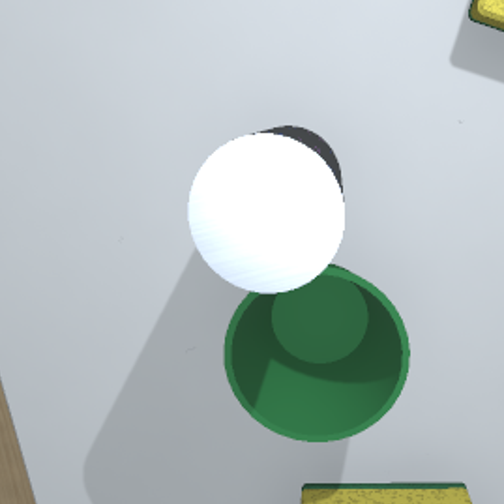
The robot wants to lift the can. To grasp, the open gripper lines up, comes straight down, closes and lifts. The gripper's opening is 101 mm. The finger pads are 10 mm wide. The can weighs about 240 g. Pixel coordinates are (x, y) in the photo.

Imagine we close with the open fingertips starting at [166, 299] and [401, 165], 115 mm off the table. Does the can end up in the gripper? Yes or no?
Yes
